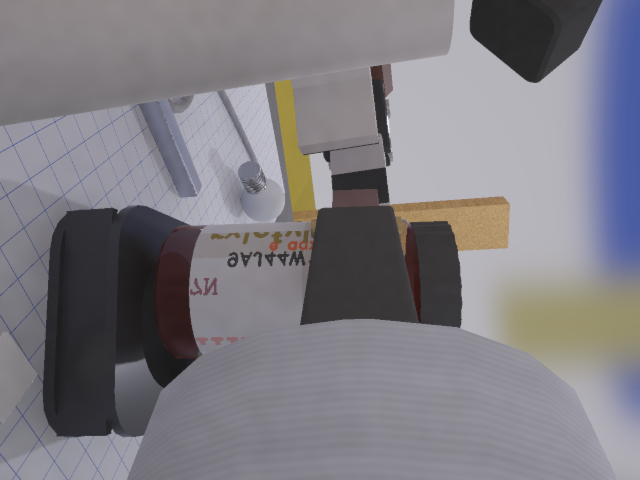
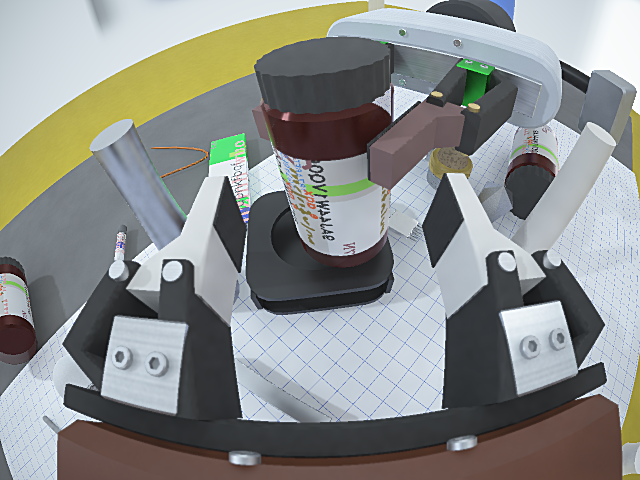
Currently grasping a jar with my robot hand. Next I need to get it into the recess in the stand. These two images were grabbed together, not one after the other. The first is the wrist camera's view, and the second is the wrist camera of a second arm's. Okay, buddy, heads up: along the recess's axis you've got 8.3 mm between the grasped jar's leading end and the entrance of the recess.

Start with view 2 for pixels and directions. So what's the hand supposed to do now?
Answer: Tilt the jar's back end 4 degrees to the right, pivoting on its leading end. Shift the jar 15.8 mm to the left and 8.6 mm further from the camera. Then push it straight in.
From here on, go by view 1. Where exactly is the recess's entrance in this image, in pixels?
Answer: [175, 319]
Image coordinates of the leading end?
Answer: [178, 291]
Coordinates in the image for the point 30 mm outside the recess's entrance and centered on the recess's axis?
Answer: [250, 316]
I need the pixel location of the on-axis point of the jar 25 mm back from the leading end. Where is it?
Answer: [248, 289]
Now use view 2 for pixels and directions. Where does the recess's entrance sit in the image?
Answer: [315, 230]
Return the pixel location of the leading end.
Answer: [344, 232]
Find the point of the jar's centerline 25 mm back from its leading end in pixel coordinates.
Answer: [340, 199]
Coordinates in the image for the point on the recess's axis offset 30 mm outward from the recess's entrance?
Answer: [310, 193]
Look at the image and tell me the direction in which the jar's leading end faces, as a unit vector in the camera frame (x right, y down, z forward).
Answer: [0.13, 0.61, 0.78]
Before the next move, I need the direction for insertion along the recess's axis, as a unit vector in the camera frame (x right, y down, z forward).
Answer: [0.06, 0.60, 0.80]
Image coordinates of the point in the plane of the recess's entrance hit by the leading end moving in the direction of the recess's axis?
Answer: [344, 241]
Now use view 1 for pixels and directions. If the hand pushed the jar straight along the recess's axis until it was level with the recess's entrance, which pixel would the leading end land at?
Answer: [157, 292]
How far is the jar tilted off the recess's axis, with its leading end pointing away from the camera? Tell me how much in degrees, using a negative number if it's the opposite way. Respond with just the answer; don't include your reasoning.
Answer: -4
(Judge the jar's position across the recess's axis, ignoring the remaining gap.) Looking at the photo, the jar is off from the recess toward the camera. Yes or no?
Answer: Yes
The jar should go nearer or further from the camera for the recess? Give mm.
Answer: Further, 14.8 mm.
